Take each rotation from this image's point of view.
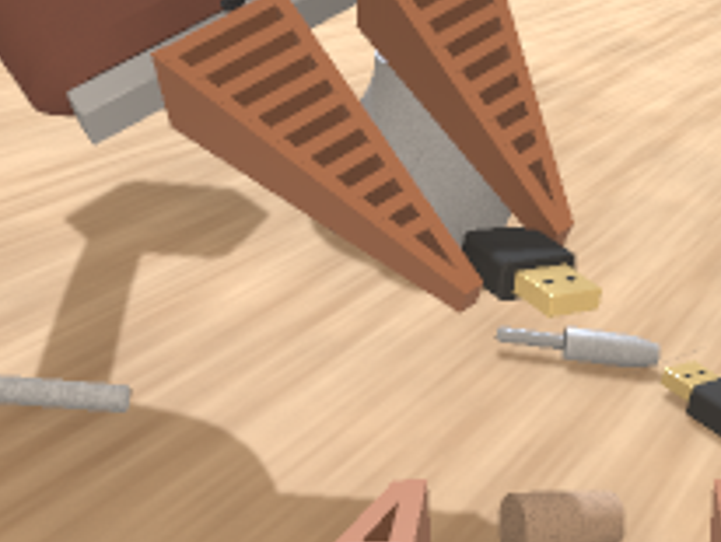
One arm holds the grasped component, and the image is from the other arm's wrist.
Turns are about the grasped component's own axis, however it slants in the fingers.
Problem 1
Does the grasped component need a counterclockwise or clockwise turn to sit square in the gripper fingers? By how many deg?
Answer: 28° counterclockwise
